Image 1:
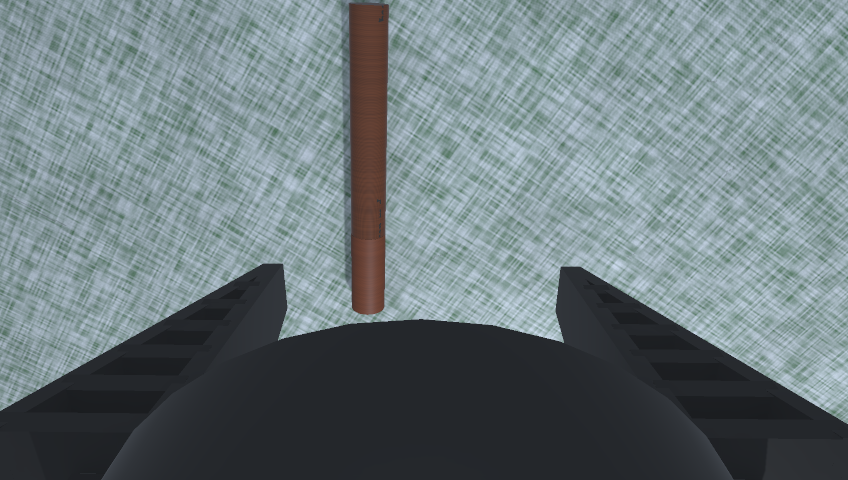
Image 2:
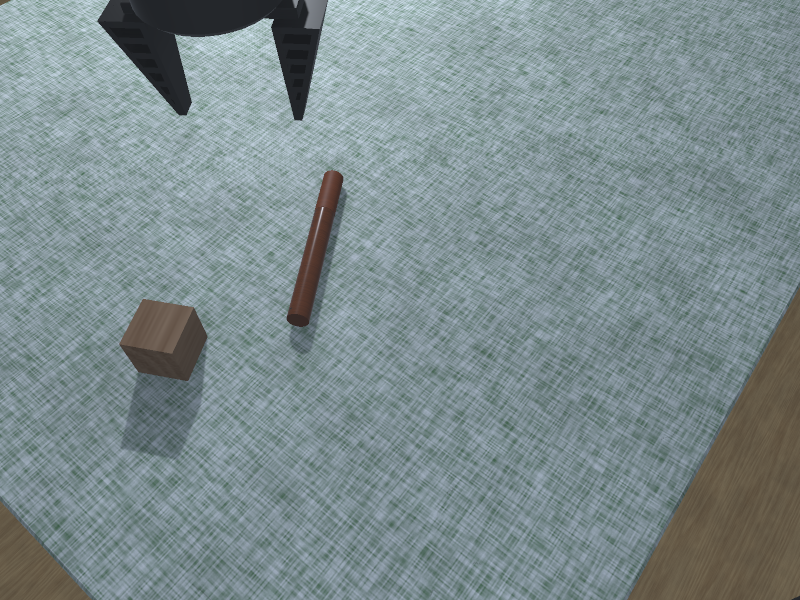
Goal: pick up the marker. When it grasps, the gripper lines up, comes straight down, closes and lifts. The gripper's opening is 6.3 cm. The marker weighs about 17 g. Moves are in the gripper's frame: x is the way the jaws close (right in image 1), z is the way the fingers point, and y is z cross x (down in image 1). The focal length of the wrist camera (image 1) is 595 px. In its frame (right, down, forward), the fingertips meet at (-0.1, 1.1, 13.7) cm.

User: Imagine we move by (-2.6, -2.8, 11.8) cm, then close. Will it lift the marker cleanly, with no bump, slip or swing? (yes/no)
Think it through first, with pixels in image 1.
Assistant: Open fingertips: (276, 75) and (437, 76)
Their height above the table: 2.4 cm
Way in: clear.
Between the pads: nothing. They close 0.8 cm short of it.
Answer: no

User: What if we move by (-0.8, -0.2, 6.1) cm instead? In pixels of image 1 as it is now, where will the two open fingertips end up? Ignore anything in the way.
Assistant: (300, 187) and (496, 189)

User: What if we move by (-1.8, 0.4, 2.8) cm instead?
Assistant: (242, 249) and (470, 251)

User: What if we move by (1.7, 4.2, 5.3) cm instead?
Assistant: (377, 318) and (562, 320)

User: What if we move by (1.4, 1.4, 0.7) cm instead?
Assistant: (352, 321) and (602, 323)

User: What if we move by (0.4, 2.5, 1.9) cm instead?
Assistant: (323, 332) and (549, 334)

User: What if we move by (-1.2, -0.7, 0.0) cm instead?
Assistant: (228, 258) and (506, 261)

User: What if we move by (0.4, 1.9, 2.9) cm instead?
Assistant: (326, 294) and (544, 296)
